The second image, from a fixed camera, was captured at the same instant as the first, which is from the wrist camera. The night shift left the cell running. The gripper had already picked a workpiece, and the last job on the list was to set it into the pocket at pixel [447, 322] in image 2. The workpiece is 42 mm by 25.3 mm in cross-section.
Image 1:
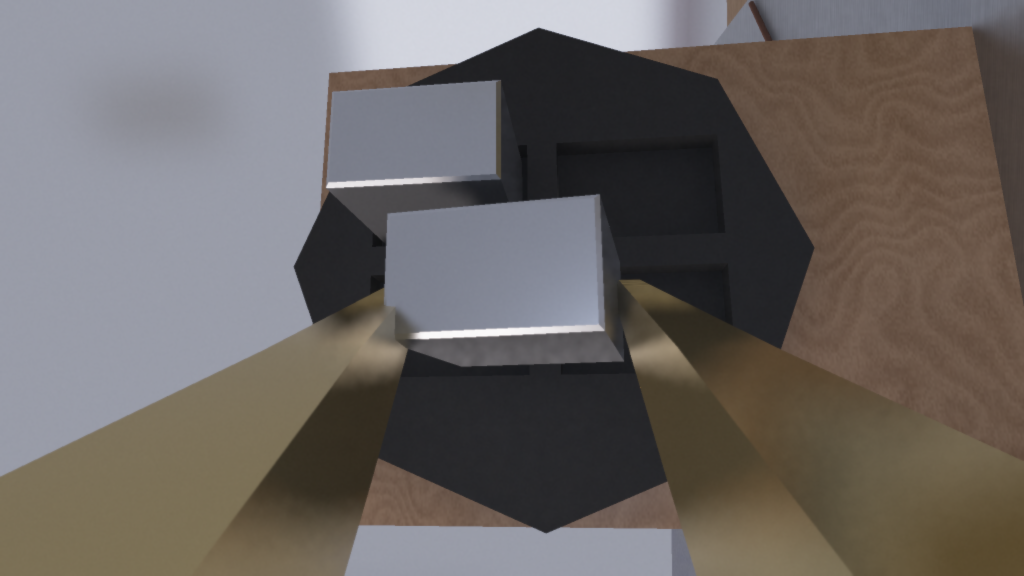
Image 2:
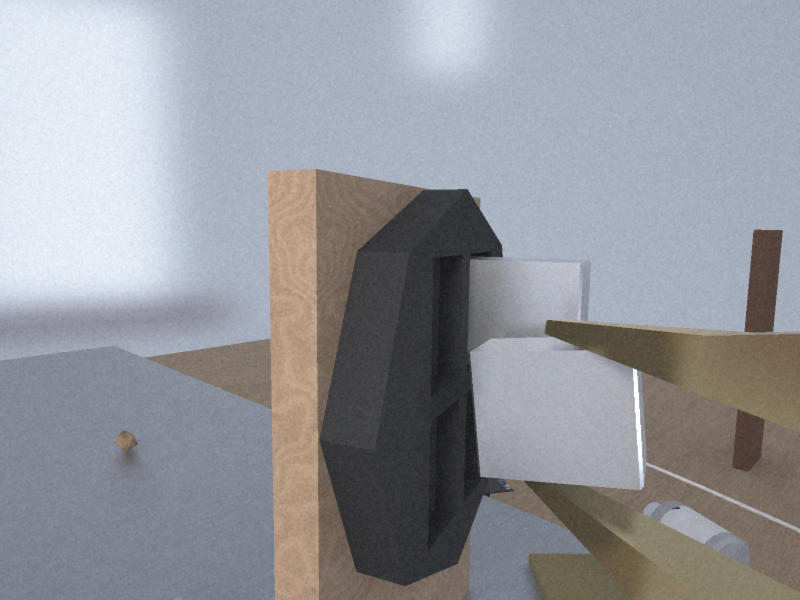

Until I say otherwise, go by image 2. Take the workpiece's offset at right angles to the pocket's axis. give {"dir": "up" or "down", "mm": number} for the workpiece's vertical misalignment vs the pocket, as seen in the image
{"dir": "down", "mm": 27.2}

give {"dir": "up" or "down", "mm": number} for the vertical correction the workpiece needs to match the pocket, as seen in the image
{"dir": "up", "mm": 27.2}

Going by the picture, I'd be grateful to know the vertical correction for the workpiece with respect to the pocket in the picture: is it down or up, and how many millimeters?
Up, 27.2 mm

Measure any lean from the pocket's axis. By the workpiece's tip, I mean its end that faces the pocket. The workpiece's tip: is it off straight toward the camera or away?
Away, by 2°.

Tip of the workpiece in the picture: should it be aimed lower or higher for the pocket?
higher

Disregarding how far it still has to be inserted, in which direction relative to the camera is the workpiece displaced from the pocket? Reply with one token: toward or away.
away
